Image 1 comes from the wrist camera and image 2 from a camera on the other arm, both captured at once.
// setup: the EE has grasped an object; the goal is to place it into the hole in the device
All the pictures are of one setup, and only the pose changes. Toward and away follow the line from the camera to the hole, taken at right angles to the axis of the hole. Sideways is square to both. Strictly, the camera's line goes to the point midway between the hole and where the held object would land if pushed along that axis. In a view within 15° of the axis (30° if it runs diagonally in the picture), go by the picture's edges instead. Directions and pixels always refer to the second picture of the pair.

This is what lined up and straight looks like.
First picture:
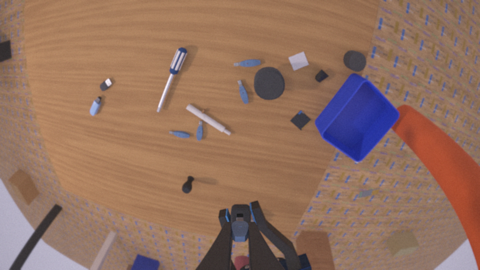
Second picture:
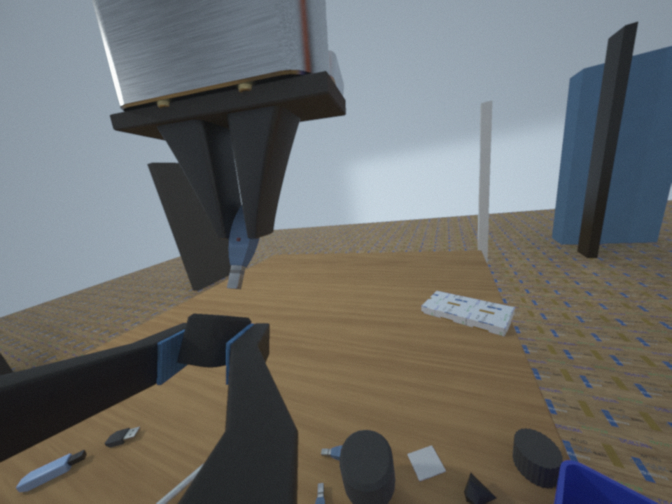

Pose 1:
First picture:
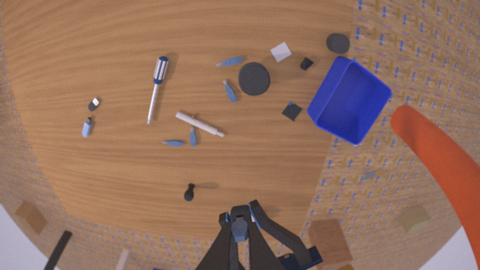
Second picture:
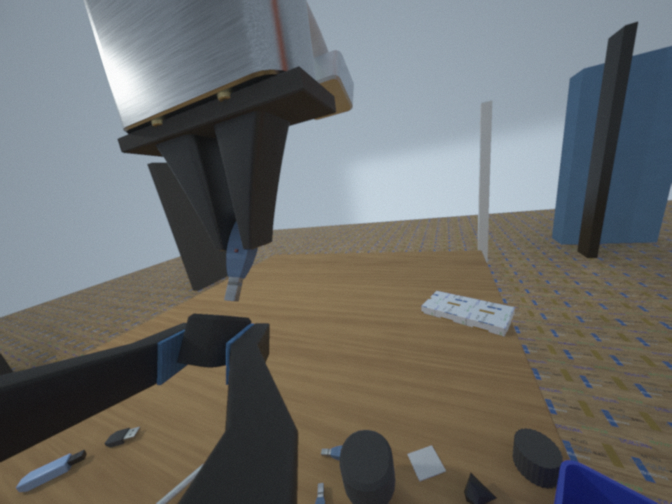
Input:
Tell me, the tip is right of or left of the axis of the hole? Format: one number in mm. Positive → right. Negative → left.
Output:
0.0
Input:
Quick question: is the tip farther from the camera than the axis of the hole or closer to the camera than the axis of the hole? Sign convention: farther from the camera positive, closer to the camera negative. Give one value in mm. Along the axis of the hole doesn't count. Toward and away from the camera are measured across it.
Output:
0.0
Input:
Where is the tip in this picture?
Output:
[231, 301]
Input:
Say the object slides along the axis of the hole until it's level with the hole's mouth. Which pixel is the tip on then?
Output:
[228, 315]

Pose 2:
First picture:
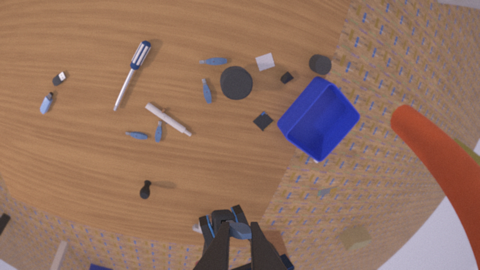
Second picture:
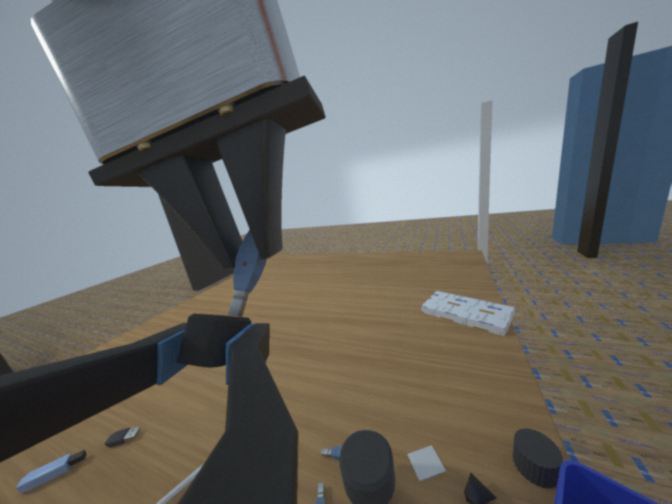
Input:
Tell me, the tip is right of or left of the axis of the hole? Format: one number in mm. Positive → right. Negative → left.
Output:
2.4
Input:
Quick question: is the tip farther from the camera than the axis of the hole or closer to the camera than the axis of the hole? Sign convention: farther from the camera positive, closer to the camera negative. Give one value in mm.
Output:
-2.6
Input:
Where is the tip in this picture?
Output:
[235, 315]
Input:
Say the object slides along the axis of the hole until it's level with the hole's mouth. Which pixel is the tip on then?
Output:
[234, 316]
